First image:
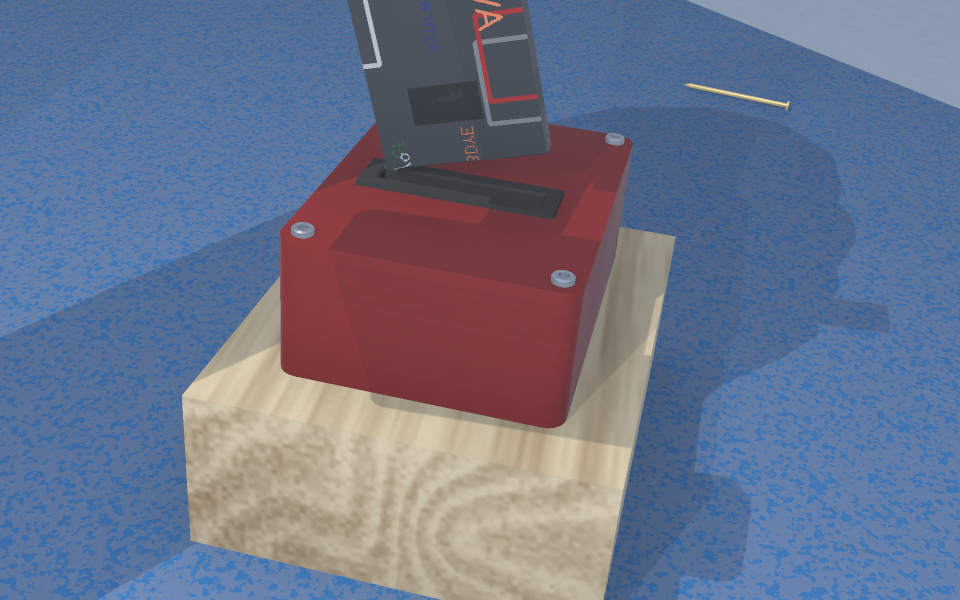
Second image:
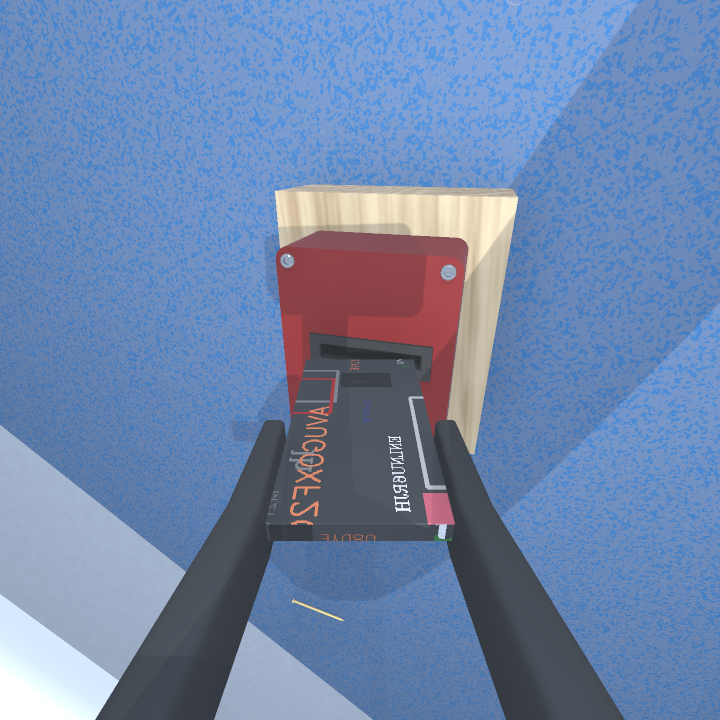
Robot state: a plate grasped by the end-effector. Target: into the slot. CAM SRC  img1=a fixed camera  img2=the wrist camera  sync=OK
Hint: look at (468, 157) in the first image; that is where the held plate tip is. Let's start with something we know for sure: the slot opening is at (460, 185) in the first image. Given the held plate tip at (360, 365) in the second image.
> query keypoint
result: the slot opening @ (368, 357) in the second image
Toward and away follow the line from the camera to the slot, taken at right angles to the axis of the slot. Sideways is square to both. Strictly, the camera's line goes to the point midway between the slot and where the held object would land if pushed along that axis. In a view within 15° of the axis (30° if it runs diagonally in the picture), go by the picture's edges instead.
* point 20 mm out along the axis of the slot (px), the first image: (466, 114)
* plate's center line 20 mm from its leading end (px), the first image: (453, 84)
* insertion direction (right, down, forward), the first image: [-0.08, 0.86, 0.50]
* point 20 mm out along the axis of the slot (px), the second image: (355, 380)
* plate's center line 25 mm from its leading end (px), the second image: (360, 400)
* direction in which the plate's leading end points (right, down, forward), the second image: [0.00, -0.47, 0.88]
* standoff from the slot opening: 8.2 mm
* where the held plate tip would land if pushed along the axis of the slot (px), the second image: (365, 357)
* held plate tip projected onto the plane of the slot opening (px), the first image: (466, 186)
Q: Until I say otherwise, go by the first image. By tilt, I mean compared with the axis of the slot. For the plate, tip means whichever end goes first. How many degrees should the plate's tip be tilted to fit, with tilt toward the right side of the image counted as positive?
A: -15°
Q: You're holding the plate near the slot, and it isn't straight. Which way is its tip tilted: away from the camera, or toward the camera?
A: toward
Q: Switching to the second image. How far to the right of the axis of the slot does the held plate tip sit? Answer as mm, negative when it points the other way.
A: -1.3
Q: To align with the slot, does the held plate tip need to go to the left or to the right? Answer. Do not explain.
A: right
